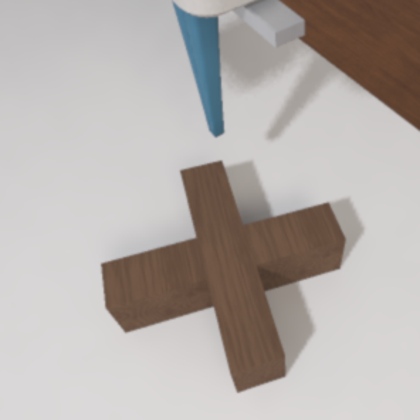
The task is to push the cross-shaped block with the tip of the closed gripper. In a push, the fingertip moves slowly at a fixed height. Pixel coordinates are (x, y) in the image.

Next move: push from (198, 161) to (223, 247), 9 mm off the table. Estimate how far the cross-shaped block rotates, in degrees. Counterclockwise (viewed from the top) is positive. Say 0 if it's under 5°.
0
